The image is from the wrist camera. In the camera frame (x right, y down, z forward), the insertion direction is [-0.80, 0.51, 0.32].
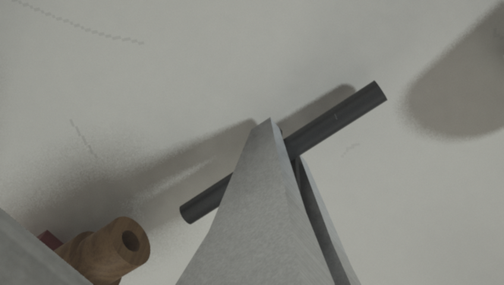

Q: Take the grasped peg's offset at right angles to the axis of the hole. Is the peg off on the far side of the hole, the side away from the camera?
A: Yes

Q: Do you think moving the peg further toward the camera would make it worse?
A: No
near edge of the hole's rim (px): [124, 244]
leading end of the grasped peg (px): [186, 214]
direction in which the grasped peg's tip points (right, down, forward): [-0.82, 0.54, 0.22]
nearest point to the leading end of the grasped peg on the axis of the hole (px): [177, 211]

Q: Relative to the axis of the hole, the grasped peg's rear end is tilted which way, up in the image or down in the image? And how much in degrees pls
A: up, 1°
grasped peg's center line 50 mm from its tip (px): [348, 110]
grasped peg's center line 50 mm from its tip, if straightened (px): [349, 114]

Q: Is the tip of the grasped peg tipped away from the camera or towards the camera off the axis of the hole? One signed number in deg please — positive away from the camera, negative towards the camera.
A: -6

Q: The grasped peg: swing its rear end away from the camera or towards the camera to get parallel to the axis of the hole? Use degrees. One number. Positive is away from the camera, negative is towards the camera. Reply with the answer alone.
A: -6

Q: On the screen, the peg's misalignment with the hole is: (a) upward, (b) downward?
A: (b) downward

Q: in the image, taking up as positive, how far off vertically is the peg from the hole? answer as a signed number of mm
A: -1.9 mm
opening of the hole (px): [131, 240]
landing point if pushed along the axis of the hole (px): [140, 242]
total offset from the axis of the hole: 3.5 mm
